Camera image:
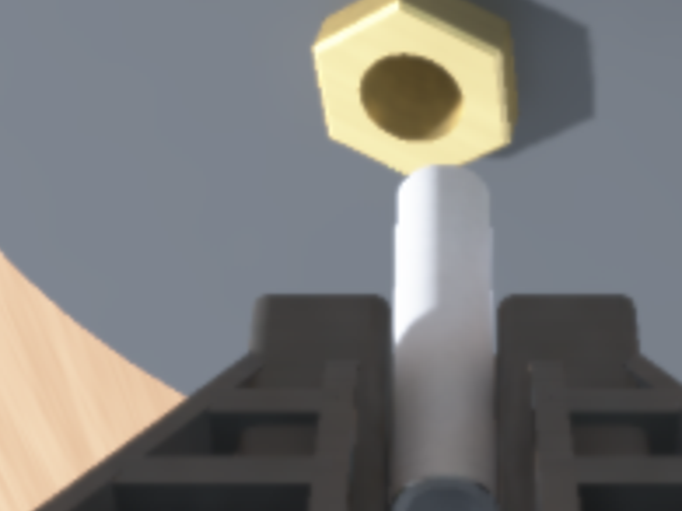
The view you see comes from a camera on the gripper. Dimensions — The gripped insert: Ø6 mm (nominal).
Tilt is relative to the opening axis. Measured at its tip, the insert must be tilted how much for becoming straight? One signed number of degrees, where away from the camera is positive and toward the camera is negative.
-3°
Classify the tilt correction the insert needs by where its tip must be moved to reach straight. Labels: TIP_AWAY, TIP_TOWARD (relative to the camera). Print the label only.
TIP_TOWARD
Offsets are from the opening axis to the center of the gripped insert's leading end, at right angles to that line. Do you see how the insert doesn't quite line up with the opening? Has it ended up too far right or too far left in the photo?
It's ended up too far right.
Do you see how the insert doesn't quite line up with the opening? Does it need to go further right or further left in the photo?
It needs to go further left.
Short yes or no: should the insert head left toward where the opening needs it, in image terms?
Yes
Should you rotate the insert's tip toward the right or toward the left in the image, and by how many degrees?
Toward the right, 11°
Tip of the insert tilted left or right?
Left
